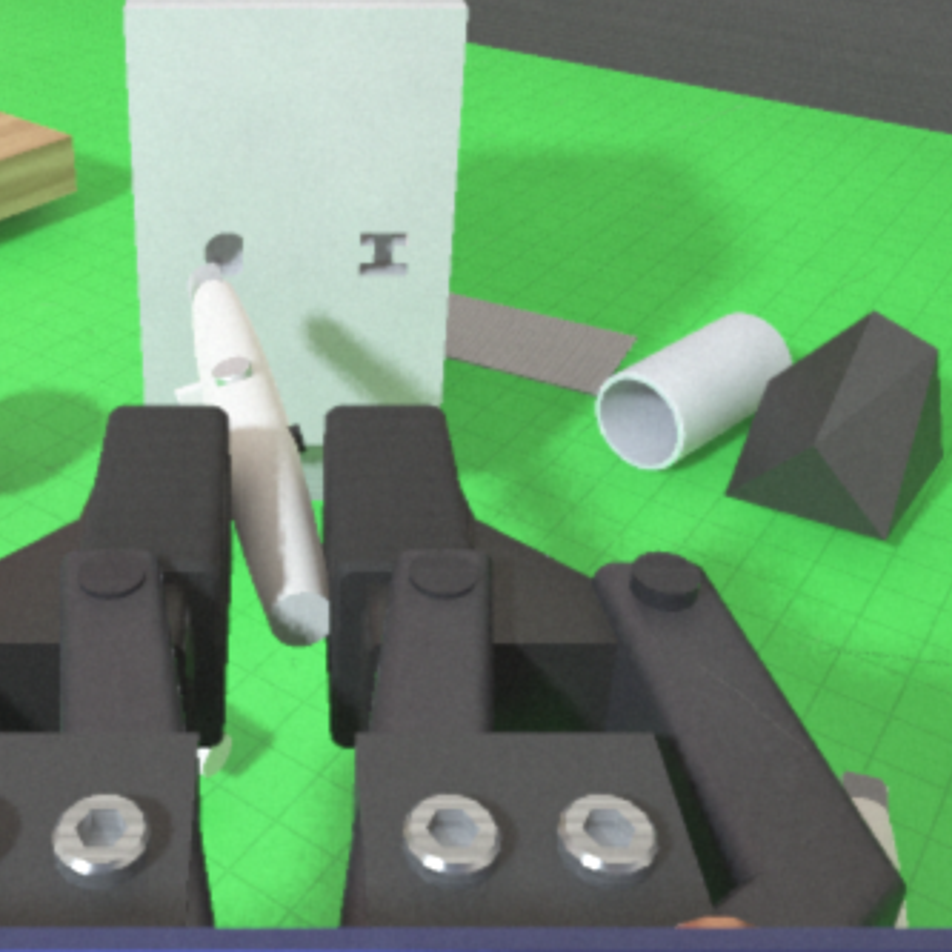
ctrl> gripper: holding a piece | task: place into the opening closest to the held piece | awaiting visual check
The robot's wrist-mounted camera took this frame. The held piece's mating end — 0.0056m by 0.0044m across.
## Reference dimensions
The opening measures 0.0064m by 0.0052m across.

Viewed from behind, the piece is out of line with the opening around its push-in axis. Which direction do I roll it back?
Clockwise

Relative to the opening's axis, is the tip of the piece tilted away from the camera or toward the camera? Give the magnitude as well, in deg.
Away, 2.2 deg

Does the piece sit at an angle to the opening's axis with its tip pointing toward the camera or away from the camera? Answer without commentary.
Away

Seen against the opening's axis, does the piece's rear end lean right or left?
Right

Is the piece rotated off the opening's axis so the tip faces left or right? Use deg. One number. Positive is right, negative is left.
-9.1

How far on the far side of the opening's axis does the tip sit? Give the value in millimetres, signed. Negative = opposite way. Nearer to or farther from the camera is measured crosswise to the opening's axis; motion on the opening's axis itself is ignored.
-4

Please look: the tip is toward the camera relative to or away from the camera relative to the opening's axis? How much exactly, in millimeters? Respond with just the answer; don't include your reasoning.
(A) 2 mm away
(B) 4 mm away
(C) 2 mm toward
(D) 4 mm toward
D

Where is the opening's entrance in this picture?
(228, 254)

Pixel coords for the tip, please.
(209, 281)

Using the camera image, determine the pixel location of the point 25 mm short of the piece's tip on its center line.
(236, 381)

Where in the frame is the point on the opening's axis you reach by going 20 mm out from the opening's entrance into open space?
(221, 324)

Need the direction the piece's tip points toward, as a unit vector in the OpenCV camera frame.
[-0.16, -0.44, 0.89]

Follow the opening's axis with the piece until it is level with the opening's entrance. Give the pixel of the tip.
(216, 222)

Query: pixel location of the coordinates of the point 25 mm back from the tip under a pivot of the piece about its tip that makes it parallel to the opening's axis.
(197, 387)

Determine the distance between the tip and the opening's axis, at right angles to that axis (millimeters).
5 mm
